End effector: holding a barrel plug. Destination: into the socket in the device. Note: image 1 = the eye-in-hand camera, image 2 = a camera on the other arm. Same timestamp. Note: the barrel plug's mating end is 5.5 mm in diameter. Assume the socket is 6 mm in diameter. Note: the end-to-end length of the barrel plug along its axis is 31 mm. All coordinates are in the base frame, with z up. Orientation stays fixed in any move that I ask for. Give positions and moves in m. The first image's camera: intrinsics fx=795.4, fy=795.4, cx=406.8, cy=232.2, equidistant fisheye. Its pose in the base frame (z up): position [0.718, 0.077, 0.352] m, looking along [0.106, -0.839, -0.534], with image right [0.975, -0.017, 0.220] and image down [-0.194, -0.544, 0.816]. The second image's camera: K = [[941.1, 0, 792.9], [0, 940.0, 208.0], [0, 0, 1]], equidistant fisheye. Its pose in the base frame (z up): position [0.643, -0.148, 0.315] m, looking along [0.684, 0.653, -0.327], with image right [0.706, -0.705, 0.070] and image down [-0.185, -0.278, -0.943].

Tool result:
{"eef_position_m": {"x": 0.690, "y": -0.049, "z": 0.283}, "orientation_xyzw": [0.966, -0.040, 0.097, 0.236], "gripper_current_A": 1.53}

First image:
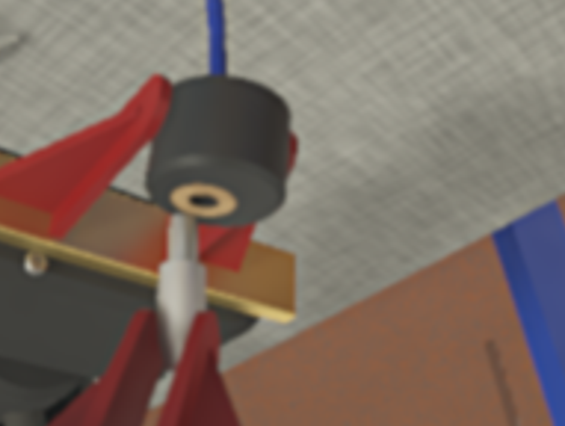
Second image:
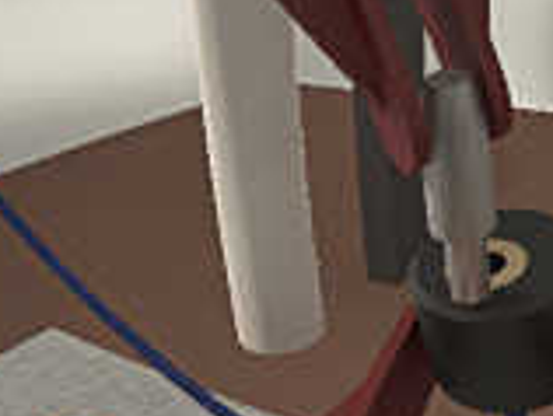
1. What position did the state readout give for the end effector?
{"x": 0.690, "y": -0.049, "z": 0.283}
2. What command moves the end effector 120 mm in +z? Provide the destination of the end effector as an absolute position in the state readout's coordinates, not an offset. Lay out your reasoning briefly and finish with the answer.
Now at {"x": 0.690, "y": -0.049, "z": 0.283}
Move by {"x": 0.000, "y": 0.000, "z": 0.120}
x: 0.690 + 0.000 = 0.690
y: -0.049 + 0.000 = -0.049
z: 0.283 + 0.120 = 0.403
Final answer: {"x": 0.690, "y": -0.049, "z": 0.403}
